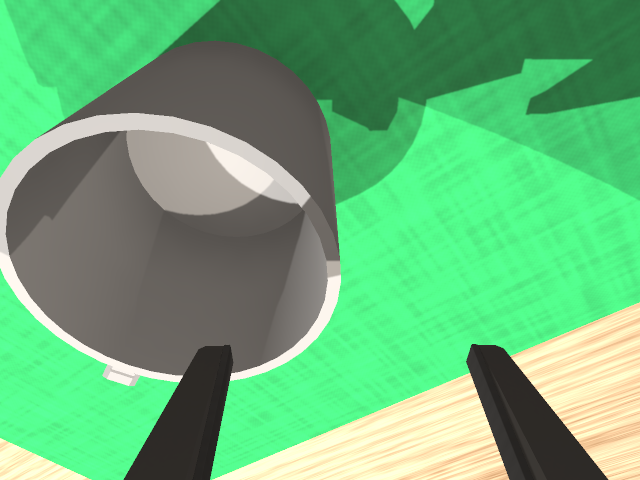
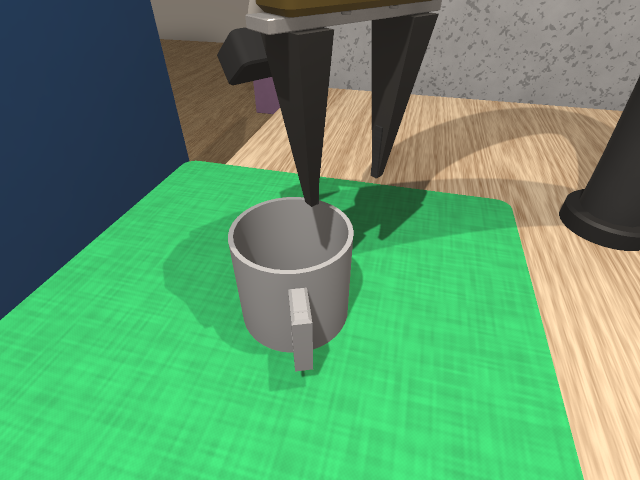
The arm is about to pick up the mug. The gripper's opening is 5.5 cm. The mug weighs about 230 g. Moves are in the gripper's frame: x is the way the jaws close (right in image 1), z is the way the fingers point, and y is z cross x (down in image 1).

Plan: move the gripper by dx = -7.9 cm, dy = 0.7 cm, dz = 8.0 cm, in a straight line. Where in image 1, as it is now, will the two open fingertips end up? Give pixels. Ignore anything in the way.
(68, 206) and (206, 206)

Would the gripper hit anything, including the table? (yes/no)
yes

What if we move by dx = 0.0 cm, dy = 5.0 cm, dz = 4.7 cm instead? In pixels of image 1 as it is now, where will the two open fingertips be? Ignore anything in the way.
(266, 342) and (405, 341)

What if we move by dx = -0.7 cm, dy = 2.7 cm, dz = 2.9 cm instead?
(235, 338) and (404, 337)

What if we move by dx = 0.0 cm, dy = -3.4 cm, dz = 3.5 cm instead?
(239, 154) and (454, 155)
